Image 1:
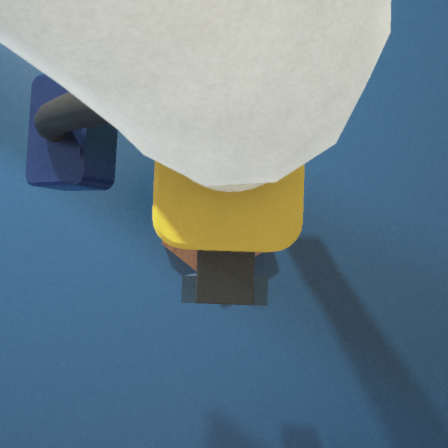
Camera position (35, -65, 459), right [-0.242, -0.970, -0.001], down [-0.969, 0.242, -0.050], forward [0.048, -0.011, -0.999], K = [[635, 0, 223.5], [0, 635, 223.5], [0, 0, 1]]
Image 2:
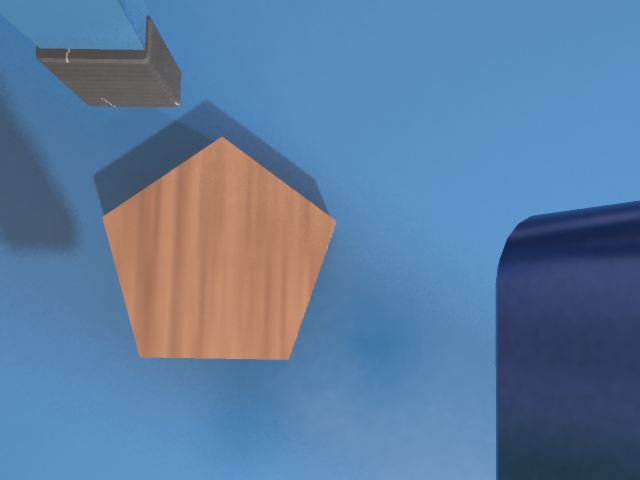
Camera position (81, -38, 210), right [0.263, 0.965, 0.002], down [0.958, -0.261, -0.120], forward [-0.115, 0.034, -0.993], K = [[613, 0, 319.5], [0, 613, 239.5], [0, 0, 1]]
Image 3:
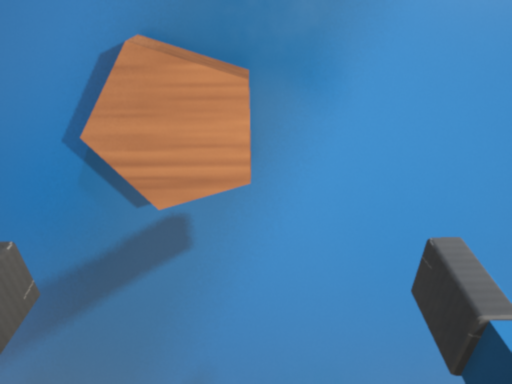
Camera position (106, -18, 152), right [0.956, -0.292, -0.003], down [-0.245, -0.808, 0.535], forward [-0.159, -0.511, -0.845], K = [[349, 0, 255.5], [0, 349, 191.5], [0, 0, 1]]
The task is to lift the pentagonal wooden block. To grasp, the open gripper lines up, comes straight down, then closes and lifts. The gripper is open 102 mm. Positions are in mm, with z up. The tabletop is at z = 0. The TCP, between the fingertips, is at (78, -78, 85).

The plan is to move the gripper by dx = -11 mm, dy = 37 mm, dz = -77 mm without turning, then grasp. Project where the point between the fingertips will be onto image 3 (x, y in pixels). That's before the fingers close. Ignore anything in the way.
(182, 71)

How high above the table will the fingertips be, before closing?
8 mm

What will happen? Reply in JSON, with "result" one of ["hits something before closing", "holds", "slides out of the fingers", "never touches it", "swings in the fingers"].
{"result": "holds"}

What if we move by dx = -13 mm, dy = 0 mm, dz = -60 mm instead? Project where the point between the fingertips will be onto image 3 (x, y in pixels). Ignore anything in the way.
(206, 169)
